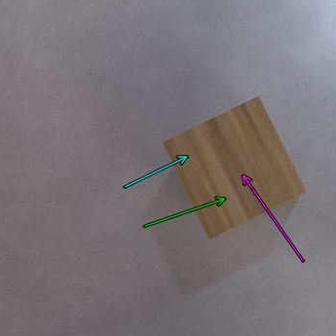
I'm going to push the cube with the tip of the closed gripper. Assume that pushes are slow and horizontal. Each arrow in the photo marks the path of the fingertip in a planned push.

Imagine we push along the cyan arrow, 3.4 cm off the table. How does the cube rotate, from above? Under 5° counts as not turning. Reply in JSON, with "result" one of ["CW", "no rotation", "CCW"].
{"result": "CW"}
